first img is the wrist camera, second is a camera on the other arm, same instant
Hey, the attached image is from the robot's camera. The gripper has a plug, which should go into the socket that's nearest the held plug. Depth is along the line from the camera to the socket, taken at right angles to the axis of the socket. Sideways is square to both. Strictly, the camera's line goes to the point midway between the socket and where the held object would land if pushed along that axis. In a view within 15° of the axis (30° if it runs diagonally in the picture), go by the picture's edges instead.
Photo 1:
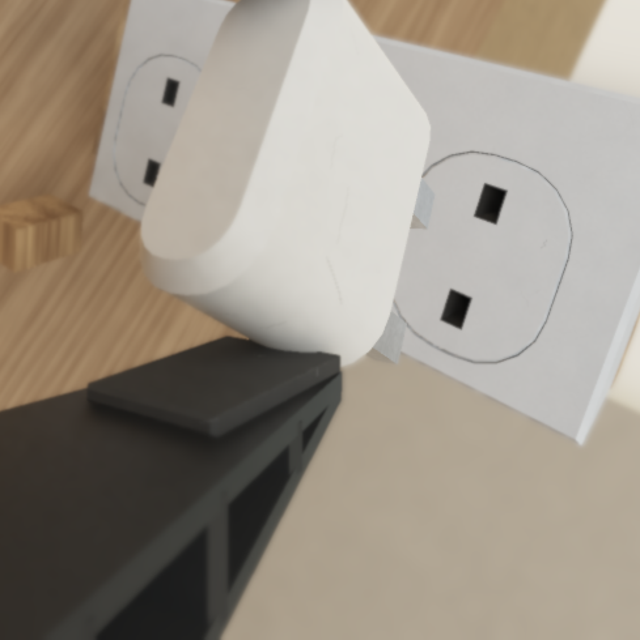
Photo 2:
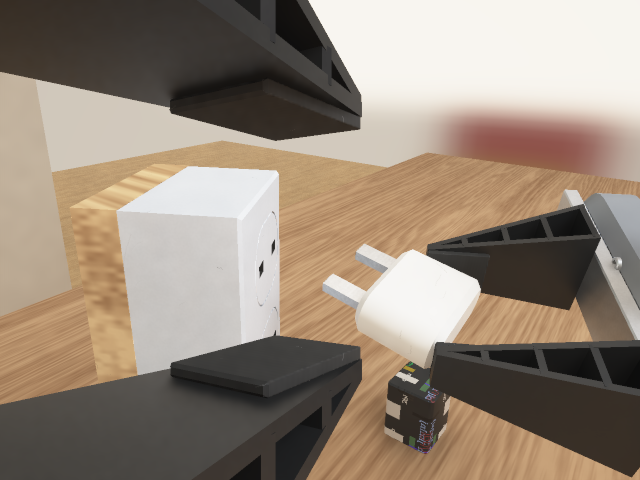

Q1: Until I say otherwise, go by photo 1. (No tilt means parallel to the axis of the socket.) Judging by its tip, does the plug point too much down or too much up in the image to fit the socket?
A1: down
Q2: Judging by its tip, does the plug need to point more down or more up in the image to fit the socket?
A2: up
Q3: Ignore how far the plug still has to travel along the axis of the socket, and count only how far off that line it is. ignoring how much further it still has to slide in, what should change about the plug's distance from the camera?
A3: make it closer
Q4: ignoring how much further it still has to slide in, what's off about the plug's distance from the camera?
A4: it's too far
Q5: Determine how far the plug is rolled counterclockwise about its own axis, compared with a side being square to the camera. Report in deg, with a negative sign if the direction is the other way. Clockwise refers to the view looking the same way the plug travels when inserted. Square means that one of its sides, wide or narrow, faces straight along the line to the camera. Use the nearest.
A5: 34.5
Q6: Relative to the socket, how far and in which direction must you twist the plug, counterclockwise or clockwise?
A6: Twist it 17.8° clockwise.
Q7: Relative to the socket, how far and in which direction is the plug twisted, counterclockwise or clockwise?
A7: It's twisted 17.8° counterclockwise.
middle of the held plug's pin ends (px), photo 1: (407, 275)
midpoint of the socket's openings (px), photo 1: (472, 257)
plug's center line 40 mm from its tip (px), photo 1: (268, 144)
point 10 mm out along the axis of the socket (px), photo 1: (455, 263)
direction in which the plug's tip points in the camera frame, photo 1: [0.53, 0.49, 0.69]
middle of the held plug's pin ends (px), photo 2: (343, 265)
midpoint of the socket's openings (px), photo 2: (267, 257)
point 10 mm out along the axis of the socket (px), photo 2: (293, 259)
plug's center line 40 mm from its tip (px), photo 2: (438, 315)
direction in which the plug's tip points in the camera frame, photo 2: [-0.81, -0.41, 0.42]
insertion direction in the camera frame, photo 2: [-0.99, -0.06, 0.09]
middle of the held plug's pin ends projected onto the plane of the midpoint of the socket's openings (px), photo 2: (267, 260)
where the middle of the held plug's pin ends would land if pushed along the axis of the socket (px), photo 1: (466, 254)
